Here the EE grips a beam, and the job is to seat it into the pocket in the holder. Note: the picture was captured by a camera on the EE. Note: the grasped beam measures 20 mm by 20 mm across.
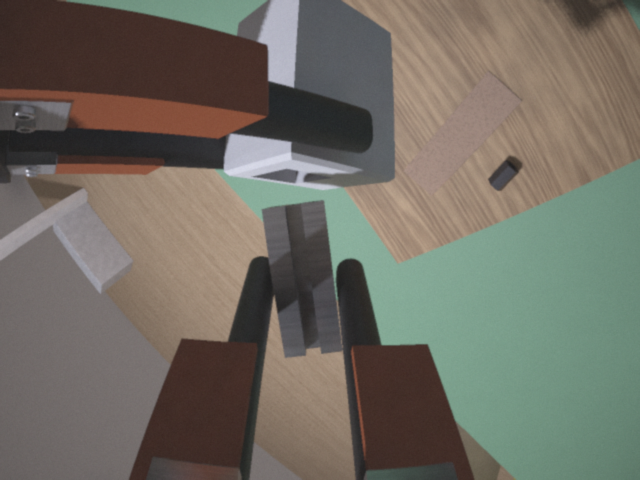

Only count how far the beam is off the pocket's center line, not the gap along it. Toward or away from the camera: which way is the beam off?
Toward the camera
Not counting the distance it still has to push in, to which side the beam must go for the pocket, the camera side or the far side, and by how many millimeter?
To the far side, 3.9 mm.
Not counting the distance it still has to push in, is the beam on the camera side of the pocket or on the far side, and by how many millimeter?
On the camera side, 3.9 mm.
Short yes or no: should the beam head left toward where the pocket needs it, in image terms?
Yes
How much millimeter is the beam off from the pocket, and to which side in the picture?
1.3 mm to the right
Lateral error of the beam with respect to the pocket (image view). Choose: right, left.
Right
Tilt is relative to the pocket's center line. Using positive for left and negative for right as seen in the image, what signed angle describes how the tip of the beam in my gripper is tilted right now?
9.3°
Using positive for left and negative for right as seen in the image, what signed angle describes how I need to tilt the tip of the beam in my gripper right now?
-9.3°
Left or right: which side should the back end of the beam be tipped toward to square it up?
Left
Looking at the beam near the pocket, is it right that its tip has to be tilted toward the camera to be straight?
No
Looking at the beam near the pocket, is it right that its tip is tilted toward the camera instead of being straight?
Yes
